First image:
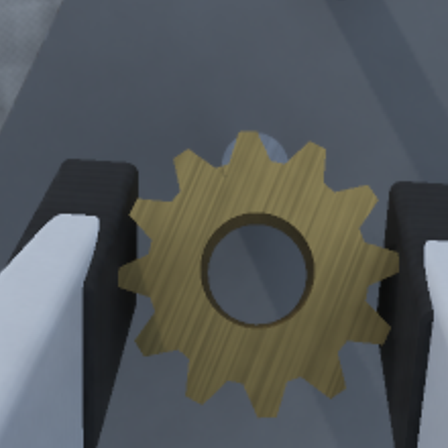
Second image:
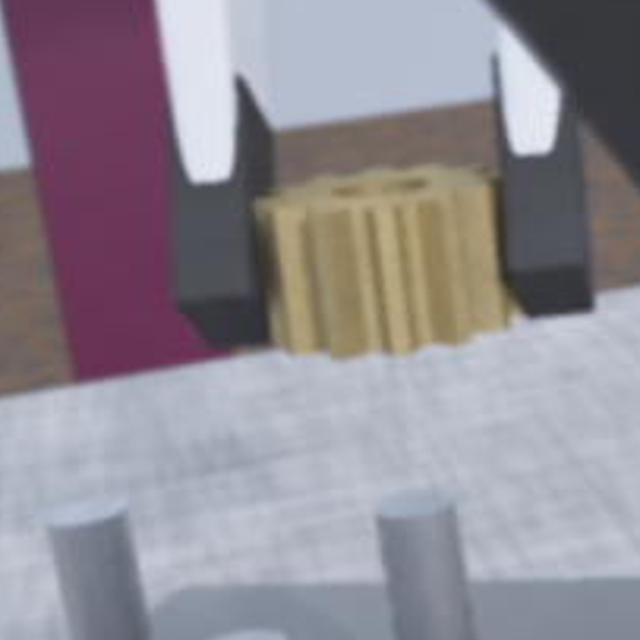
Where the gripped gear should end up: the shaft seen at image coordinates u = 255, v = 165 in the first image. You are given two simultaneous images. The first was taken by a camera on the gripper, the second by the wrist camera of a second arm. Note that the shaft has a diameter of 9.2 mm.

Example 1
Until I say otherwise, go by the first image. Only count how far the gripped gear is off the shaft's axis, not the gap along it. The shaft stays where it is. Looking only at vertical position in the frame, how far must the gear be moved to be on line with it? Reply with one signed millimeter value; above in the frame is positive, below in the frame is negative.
+15.4 mm
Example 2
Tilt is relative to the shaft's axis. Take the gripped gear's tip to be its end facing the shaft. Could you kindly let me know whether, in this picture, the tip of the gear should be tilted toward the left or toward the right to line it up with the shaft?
The tip should be tilted toward the left.
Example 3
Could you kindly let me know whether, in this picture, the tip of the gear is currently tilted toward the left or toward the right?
The tip is tilted toward the right.
